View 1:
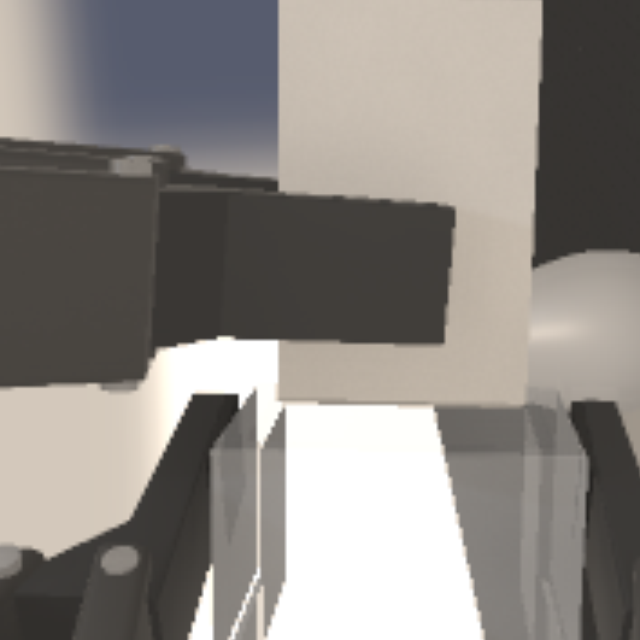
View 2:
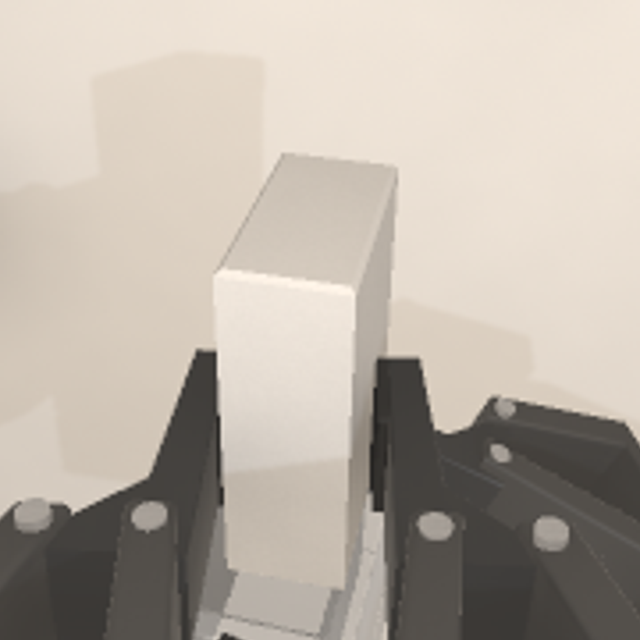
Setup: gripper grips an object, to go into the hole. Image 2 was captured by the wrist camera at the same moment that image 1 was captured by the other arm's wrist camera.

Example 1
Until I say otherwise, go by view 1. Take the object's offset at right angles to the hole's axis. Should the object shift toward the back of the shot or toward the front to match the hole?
Toward the back
